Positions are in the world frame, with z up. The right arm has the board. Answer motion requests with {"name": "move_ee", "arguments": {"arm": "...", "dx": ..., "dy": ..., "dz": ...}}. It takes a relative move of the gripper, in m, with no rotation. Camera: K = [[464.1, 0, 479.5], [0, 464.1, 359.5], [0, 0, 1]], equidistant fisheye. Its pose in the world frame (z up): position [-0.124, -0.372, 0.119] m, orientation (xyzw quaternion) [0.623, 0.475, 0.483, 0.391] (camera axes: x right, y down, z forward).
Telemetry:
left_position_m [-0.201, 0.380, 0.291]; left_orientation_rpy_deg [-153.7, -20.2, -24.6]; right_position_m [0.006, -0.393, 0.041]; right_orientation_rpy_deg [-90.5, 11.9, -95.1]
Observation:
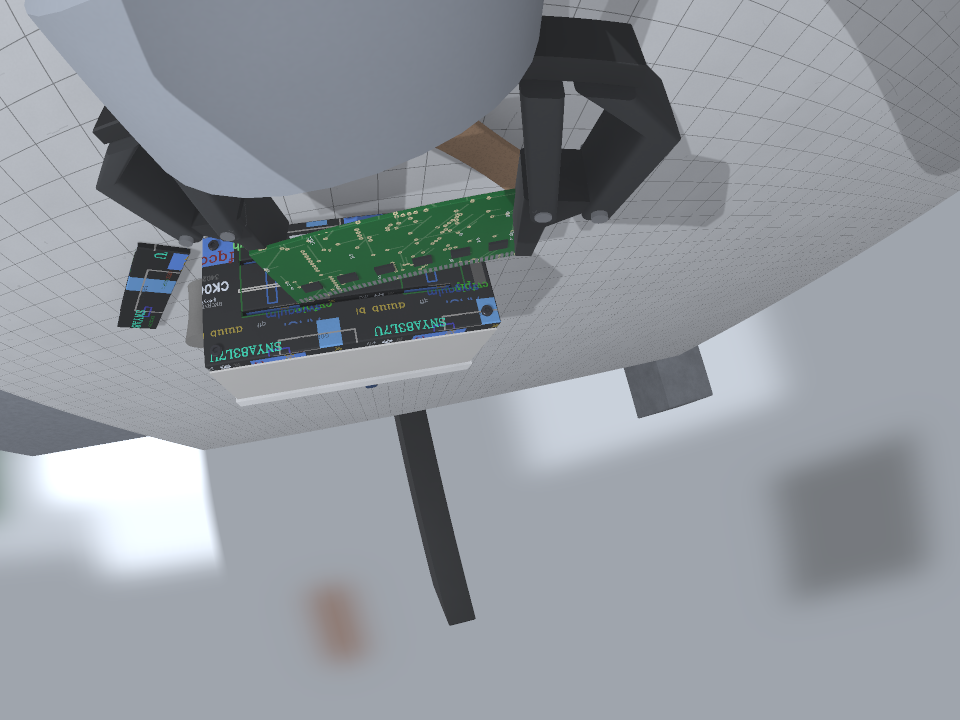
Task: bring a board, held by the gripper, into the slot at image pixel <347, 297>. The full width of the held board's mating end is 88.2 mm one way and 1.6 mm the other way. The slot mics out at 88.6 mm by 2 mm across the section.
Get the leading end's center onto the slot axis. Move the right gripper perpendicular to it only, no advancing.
{"name": "move_ee", "arguments": {"arm": "right", "dx": -0.008, "dy": -0.021, "dz": -0.001}}
